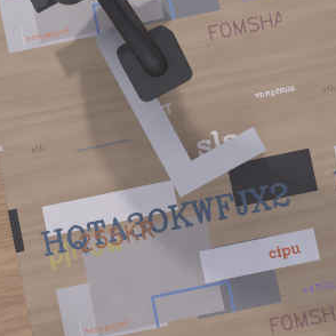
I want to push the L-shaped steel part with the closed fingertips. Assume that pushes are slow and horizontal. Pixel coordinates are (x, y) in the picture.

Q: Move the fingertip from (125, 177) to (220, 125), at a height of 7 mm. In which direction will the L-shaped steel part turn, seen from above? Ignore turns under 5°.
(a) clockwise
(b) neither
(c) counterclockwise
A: c
